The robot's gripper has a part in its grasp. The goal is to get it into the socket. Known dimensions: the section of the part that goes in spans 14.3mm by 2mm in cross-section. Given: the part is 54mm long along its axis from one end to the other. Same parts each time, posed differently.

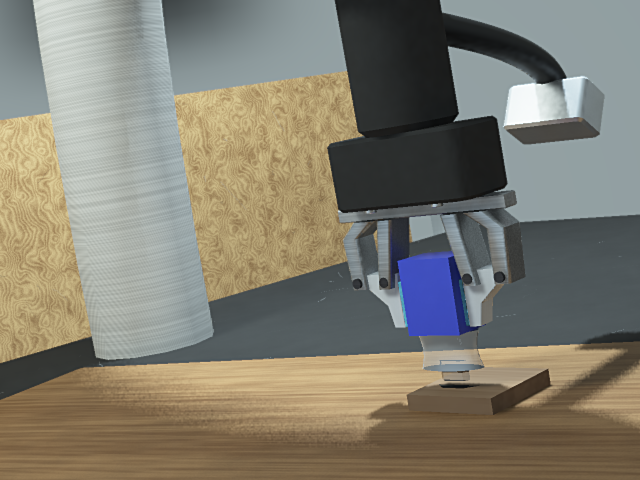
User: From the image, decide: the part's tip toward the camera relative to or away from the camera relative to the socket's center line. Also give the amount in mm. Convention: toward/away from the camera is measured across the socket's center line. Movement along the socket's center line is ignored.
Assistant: 0.0 mm
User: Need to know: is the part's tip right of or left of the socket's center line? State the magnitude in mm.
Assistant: Right, 0.1 mm
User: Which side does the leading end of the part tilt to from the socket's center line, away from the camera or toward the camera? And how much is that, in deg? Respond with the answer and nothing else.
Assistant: Toward, 1°
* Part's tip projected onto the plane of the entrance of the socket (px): x=455, y=386

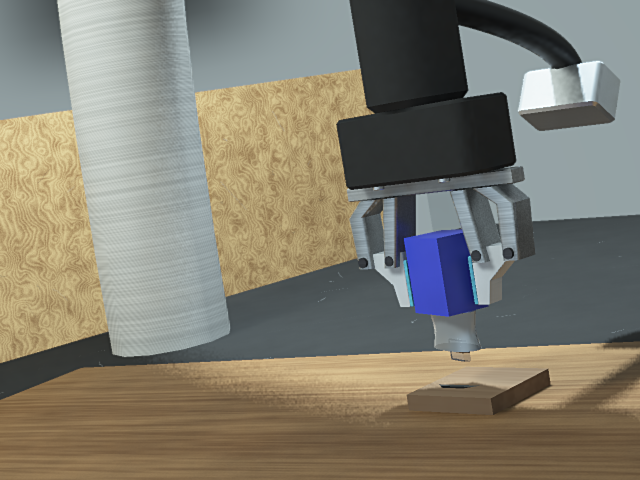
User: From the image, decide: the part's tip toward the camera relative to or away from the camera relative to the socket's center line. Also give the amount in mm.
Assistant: Toward, 2.7 mm
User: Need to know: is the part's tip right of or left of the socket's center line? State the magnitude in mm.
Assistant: Right, 3.4 mm
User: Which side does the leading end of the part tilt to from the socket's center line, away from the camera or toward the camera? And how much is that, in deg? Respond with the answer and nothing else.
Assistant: Toward, 1°
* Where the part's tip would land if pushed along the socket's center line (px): x=464, y=386

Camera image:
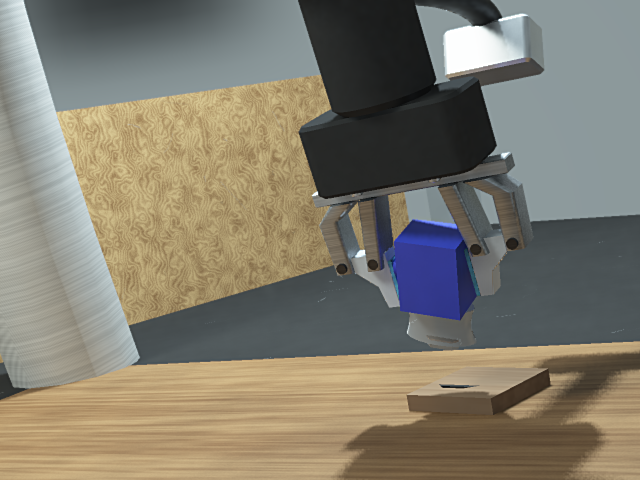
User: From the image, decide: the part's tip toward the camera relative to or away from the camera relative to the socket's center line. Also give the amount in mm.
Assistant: Toward, 5.5 mm
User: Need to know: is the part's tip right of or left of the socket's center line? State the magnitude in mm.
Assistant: Left, 3.0 mm
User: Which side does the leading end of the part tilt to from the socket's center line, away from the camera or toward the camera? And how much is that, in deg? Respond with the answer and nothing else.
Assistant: Away, 21°
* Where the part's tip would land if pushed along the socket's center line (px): x=449, y=390

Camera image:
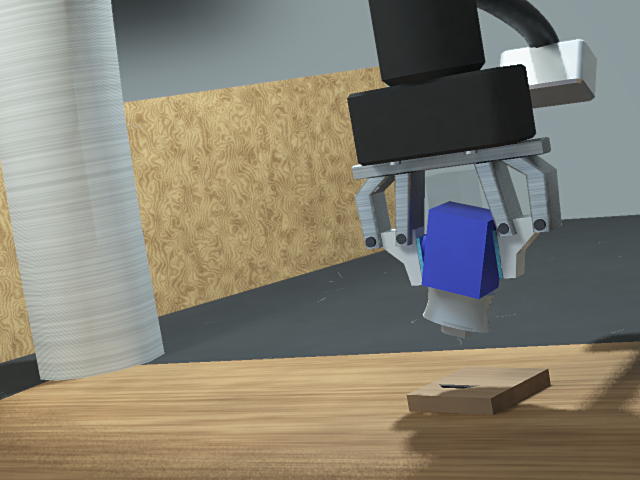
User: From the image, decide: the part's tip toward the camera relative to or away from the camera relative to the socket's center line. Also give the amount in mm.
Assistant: Toward, 2.8 mm
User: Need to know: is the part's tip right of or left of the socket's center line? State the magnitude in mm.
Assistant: Right, 3.1 mm
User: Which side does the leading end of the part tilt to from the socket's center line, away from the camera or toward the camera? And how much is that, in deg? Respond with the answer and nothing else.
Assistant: Away, 9°
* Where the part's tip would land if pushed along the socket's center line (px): x=463, y=387

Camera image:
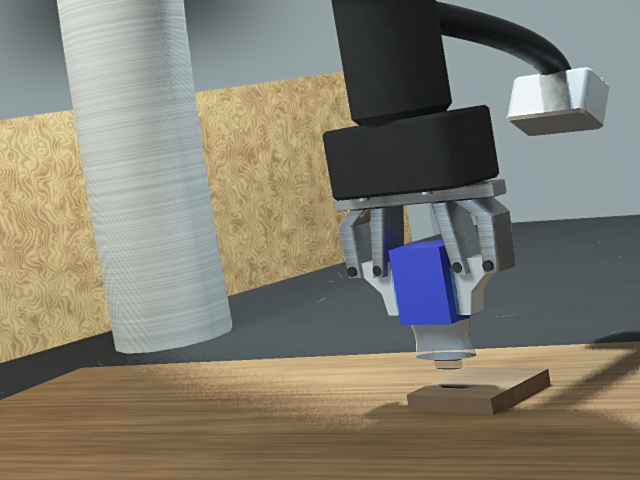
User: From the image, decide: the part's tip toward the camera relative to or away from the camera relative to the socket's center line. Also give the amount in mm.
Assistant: Away, 1.9 mm
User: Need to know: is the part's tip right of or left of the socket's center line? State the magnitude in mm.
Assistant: Left, 2.2 mm
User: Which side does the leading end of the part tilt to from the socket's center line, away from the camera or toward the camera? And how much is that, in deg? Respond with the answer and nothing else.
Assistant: 0°
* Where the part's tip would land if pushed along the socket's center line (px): x=450, y=386
